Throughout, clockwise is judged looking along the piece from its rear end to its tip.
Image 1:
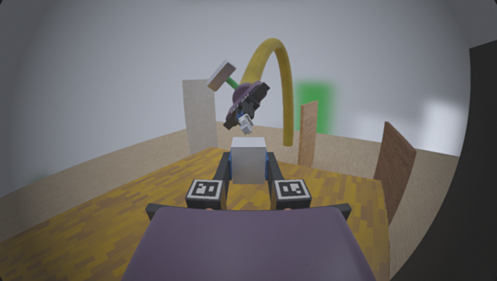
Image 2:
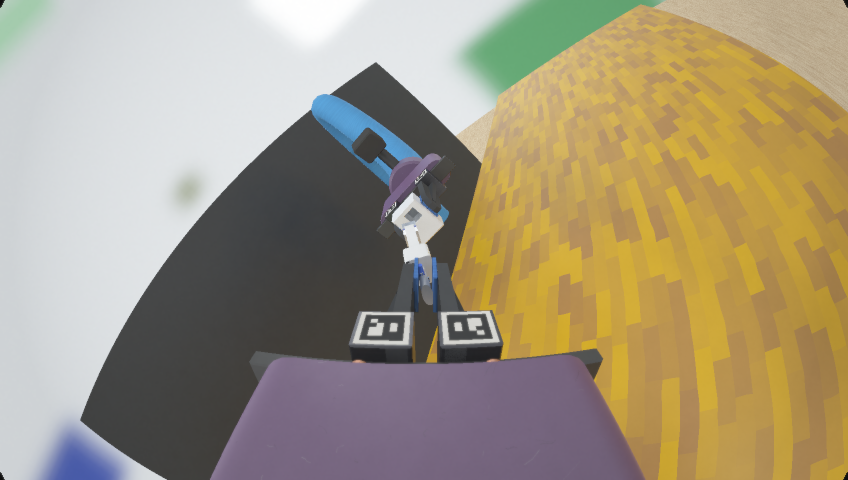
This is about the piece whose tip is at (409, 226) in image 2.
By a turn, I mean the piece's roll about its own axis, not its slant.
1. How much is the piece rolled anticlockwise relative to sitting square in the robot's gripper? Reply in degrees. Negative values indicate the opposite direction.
13

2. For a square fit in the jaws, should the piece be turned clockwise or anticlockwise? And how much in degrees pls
clockwise, 13 degrees
